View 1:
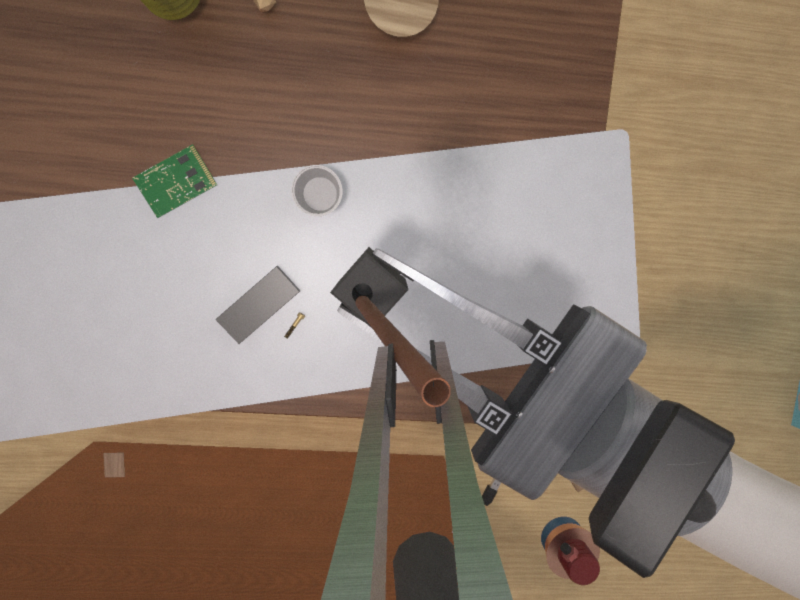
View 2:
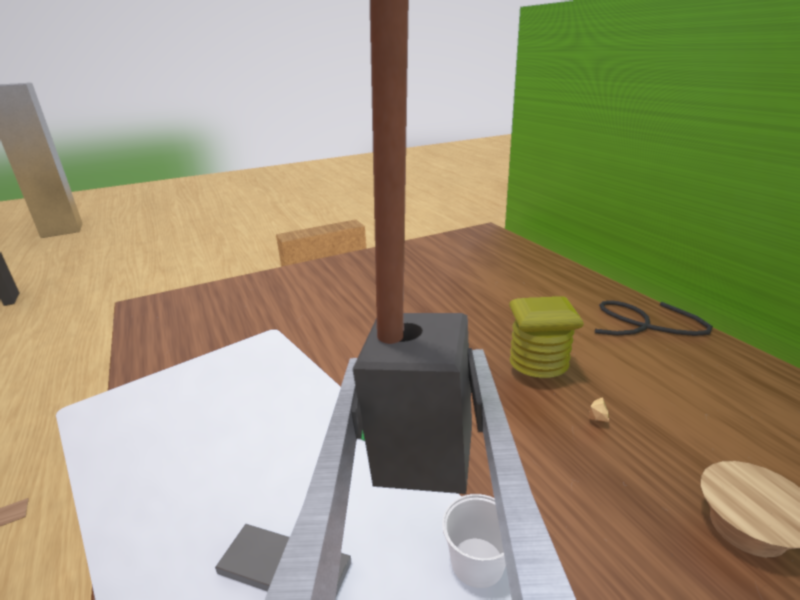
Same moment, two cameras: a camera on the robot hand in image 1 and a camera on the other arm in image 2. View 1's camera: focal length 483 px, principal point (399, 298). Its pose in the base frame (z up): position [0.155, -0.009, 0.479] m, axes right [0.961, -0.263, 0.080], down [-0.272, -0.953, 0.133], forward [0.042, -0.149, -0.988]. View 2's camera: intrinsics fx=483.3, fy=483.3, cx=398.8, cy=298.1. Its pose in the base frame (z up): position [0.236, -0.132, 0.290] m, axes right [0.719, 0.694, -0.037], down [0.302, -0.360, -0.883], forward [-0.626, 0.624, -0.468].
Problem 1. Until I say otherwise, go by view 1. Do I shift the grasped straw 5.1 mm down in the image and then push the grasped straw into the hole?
Not yet. That move goes the wrong way. Swing the grasped straw's tail end 11° left, pivoting on its tip. Shift the grasped straw 5.1 mm up in the image. Then push it straight in.
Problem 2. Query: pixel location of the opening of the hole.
(362, 293)
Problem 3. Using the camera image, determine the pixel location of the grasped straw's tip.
(362, 302)
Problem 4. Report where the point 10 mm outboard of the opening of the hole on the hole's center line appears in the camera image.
(361, 296)
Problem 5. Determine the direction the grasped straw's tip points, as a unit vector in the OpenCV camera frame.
[-0.20, -0.15, 0.97]
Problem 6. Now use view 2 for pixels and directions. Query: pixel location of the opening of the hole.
(403, 332)
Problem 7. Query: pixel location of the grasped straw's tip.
(390, 335)
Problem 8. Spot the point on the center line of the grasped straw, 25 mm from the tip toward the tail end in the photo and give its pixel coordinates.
(389, 264)
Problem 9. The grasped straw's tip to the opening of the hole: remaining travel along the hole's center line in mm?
0.9 mm
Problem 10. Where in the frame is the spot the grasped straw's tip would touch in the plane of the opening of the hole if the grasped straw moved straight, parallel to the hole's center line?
(390, 337)
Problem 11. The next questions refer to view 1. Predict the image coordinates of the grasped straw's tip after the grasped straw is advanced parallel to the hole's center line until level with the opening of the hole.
(362, 302)
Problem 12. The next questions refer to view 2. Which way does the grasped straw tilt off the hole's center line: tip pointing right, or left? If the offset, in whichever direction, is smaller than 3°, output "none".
Left
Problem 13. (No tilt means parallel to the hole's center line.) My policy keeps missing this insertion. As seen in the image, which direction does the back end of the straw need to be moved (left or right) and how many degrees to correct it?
Left, 6 degrees
